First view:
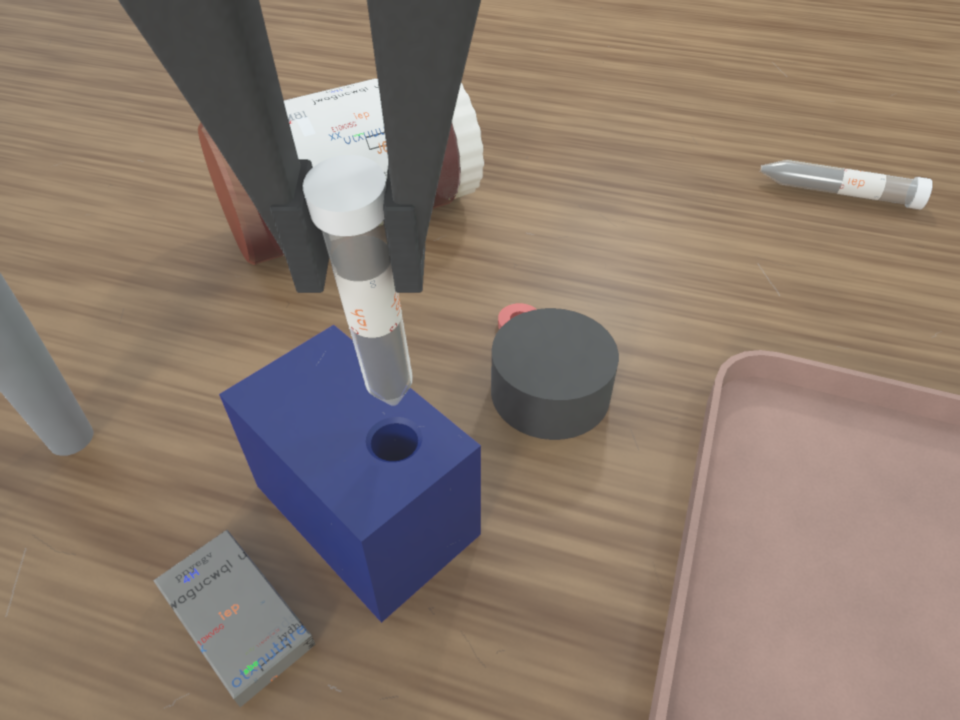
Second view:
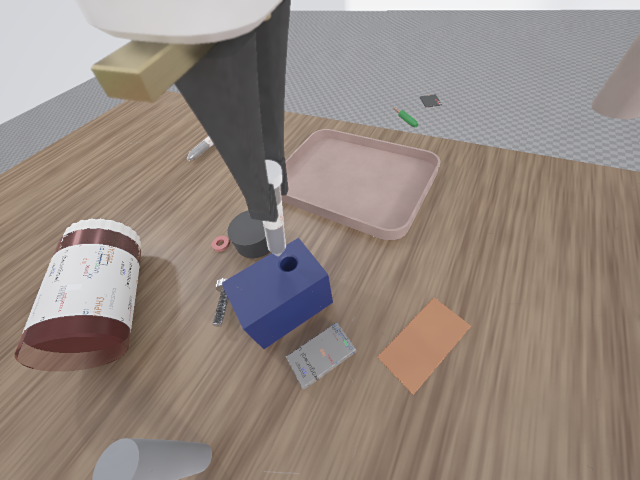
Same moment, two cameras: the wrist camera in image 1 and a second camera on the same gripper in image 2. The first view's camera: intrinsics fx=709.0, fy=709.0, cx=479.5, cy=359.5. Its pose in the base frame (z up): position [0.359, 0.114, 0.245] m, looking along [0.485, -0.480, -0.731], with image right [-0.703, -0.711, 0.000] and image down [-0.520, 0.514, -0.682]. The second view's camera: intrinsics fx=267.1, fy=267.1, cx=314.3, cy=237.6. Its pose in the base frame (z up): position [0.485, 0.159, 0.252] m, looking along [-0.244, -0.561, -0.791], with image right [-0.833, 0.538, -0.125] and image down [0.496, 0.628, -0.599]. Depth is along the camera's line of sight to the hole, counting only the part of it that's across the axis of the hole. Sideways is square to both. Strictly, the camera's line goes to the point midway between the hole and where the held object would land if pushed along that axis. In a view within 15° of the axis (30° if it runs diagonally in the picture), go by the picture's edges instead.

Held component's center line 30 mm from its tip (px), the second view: (274, 230)
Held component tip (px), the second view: (278, 254)
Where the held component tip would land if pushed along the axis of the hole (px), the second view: (281, 261)

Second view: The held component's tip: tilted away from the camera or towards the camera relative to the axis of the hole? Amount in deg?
Away, 6°

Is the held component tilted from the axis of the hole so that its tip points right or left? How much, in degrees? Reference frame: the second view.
Left, 8°

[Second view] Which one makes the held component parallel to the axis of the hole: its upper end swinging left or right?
Left
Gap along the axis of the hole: 10.0 mm
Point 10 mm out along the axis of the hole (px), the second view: (285, 255)
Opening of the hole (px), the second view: (288, 262)

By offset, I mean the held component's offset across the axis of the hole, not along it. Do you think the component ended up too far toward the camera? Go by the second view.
No

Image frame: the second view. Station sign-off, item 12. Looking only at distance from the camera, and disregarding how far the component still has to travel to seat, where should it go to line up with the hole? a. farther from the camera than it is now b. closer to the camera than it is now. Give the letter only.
b

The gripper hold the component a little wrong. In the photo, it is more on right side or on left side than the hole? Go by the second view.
Left side
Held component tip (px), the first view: (393, 400)
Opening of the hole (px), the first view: (394, 439)
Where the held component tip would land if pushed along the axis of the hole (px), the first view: (396, 423)

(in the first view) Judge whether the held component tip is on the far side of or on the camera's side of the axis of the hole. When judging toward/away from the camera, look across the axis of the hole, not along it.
Far side
